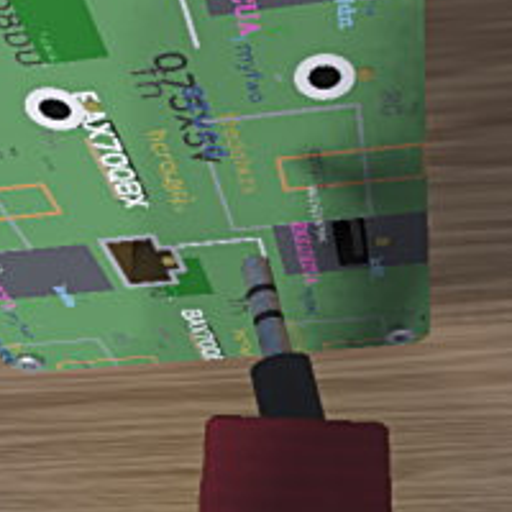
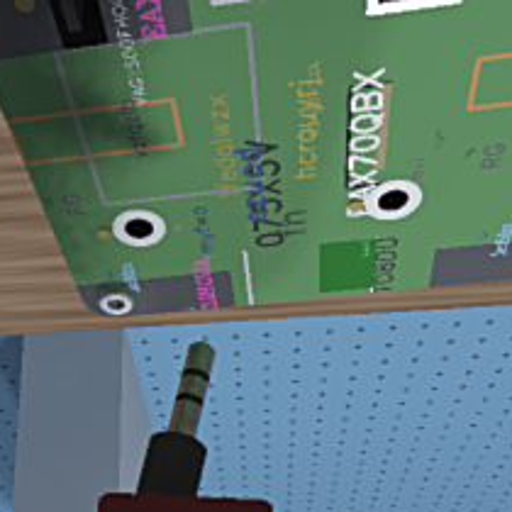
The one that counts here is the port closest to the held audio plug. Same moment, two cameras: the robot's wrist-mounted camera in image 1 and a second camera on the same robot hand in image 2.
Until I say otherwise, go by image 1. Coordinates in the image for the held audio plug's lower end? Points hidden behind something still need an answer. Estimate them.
(254, 260)
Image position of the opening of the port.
(324, 77)
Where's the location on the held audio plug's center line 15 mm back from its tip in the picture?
(282, 374)
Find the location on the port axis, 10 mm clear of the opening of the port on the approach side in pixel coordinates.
(325, 145)
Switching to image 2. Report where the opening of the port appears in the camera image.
(139, 228)
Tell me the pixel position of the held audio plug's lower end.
(203, 347)
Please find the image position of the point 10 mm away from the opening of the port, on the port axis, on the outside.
(138, 289)
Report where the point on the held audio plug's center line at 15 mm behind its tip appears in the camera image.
(176, 453)
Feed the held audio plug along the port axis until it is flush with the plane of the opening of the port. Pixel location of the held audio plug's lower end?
(201, 202)
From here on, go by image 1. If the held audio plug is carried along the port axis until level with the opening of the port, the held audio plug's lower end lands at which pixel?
(256, 107)
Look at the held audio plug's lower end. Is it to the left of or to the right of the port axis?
Left
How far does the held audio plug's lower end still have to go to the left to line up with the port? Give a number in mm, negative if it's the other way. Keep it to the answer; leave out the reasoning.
-8.4
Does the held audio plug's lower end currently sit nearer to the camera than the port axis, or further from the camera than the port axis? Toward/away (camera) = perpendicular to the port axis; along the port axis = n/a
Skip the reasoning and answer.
Further
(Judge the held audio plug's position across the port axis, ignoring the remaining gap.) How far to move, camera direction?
5.0 mm toward the camera.
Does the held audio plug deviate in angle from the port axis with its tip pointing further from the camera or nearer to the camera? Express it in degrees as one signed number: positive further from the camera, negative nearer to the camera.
-1
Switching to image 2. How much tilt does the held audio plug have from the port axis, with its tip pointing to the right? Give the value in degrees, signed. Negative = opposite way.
13
